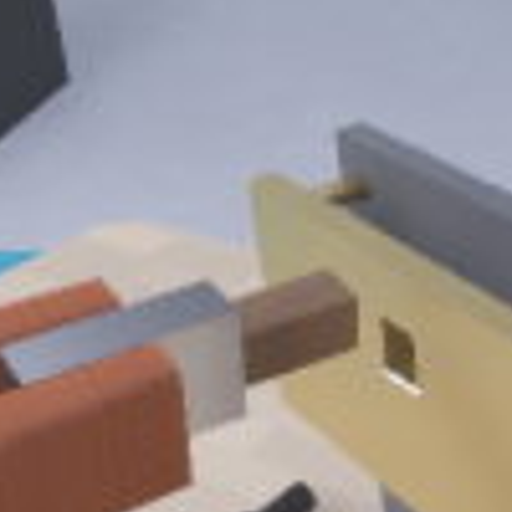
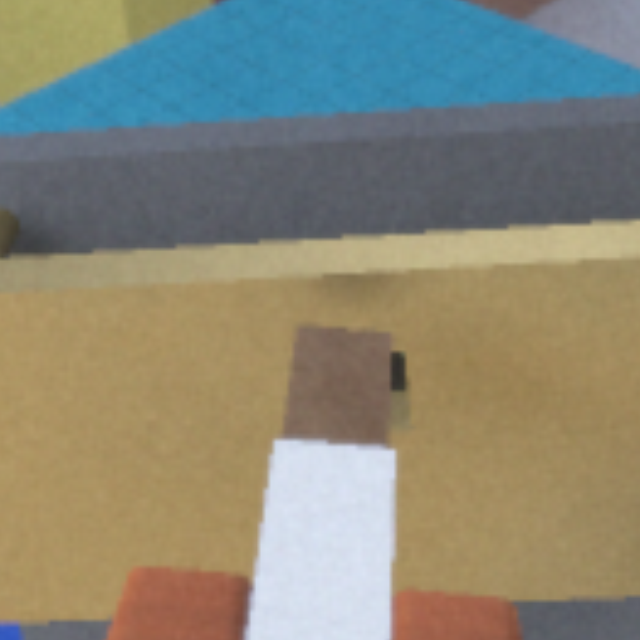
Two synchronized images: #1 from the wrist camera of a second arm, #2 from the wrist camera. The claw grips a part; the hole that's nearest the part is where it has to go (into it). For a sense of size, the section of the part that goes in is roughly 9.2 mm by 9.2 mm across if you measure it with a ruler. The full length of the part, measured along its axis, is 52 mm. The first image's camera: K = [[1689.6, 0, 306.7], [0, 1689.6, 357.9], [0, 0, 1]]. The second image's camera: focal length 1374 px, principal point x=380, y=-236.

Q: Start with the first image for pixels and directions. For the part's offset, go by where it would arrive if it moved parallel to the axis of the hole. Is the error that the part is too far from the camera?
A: No

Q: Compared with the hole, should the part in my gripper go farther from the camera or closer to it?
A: It should go farther from the camera.

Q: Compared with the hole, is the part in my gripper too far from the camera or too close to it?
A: It's too close to the camera.

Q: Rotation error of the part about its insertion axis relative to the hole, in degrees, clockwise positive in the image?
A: +10

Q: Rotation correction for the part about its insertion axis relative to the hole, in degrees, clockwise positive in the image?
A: -10

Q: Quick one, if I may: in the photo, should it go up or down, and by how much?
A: Down, 9.6 mm
